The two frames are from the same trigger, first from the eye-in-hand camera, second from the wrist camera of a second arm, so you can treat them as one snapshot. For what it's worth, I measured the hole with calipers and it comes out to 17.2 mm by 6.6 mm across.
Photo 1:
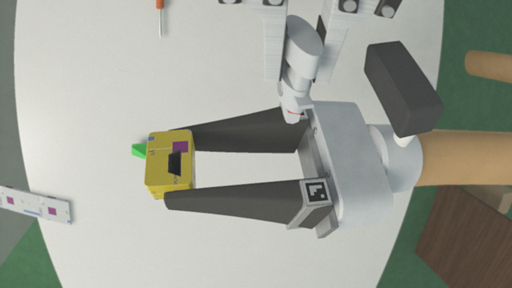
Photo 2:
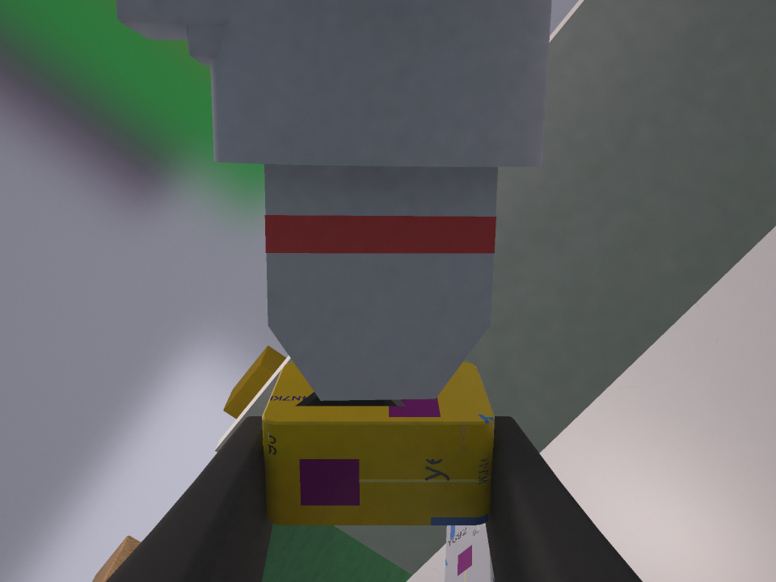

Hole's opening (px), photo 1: x=174, y=162
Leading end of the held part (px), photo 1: x=287, y=118
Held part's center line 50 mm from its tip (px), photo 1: x=301, y=40
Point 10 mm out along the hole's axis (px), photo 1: x=171, y=153
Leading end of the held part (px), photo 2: x=377, y=392
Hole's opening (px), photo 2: x=351, y=396
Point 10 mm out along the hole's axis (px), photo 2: x=351, y=343
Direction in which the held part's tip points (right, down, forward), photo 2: [-0.01, 0.98, 0.20]
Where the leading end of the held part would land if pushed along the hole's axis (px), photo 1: x=280, y=147
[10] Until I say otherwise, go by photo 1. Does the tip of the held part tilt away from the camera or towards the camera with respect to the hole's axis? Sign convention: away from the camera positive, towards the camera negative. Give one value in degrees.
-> -1
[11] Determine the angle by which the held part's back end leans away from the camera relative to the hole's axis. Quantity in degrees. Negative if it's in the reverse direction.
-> 1
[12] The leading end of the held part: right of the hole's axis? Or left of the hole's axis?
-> Right
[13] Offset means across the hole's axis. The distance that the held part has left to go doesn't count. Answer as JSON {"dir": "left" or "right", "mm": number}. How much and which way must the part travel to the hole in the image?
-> {"dir": "left", "mm": 64.2}
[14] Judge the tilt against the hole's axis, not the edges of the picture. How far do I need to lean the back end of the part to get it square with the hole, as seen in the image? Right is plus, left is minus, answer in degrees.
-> 2°
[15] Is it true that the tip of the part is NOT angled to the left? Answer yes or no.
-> yes
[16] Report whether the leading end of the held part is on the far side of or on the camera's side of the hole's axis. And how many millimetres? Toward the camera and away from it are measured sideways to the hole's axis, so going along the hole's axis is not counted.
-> Far side, 9.4 mm
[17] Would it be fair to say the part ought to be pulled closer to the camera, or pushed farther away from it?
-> pulled
